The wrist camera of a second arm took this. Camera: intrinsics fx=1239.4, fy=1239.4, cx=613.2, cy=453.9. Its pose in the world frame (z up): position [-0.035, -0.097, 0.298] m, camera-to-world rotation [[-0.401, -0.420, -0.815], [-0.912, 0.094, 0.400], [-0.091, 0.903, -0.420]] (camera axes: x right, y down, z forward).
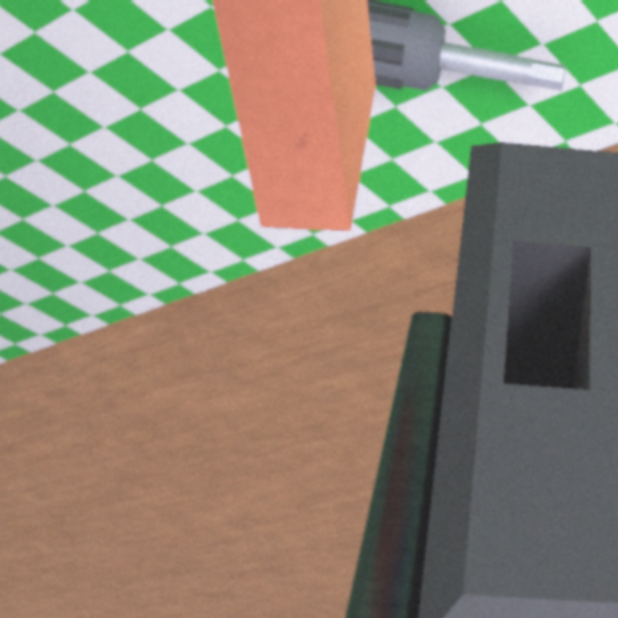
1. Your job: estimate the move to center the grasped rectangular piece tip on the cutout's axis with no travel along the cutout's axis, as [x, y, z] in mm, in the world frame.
[-7.1, -12.2, -1.2]
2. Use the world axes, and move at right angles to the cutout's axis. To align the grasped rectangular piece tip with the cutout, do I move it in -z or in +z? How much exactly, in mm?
1.2 mm -z
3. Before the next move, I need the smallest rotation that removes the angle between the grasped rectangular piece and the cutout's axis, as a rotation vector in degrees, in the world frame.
[0, 2, -3]
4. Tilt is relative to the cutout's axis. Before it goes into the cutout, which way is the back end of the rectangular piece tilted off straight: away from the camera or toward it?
The back end is tilted 2° toward the camera.
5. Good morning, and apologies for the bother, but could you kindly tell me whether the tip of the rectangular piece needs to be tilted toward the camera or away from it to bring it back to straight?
Toward
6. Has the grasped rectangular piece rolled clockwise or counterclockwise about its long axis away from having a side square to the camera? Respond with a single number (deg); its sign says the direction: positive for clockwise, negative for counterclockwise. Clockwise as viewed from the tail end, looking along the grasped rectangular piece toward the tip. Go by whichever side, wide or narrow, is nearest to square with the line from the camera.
13
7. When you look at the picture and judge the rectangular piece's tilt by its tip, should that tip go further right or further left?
The tip should go further left.
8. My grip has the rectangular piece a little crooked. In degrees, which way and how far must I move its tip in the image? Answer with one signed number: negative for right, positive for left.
3°
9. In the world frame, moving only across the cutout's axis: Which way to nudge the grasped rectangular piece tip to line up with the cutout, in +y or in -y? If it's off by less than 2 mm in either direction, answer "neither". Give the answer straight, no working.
-y
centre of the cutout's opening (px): (549, 311)
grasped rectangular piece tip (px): (322, 161)
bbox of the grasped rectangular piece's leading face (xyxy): [276, 98, 364, 230]
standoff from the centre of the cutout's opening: 11.1 mm
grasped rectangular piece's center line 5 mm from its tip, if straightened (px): (316, 88)
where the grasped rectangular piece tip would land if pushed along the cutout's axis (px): (334, 298)
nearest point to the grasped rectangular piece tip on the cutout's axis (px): (563, 179)
